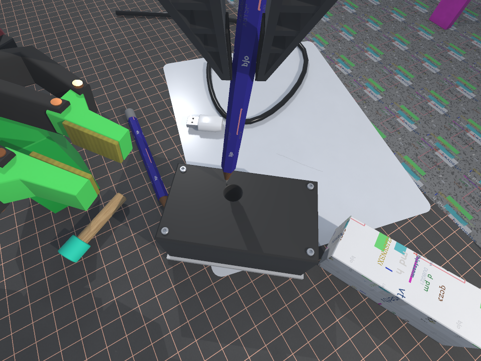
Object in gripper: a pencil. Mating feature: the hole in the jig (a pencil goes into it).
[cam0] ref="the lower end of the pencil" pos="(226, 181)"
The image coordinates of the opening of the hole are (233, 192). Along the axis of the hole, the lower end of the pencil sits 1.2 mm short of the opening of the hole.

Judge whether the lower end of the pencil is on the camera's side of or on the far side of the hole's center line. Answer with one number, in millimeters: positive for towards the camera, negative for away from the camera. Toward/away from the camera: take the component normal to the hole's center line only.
-8

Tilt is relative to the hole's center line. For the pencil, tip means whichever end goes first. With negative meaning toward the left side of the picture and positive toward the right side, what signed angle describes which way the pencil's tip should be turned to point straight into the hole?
+5°

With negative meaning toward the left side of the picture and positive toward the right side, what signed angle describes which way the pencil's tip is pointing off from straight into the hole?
-5°

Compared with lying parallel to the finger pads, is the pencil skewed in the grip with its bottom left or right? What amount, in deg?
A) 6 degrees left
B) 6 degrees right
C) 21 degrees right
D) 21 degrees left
A

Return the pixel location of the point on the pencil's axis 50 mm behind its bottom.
(233, 135)

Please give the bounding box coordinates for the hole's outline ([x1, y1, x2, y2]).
[223, 184, 242, 201]

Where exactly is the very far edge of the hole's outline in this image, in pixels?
(232, 184)

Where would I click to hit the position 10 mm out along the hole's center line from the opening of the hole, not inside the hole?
(233, 185)

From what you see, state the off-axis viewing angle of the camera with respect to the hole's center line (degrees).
27 degrees

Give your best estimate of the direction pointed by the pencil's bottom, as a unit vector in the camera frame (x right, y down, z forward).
[-0.12, 0.49, 0.86]

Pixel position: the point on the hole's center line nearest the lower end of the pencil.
(233, 191)

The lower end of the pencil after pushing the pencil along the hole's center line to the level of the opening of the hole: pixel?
(226, 182)

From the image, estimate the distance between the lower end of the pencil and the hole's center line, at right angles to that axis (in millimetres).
9 mm
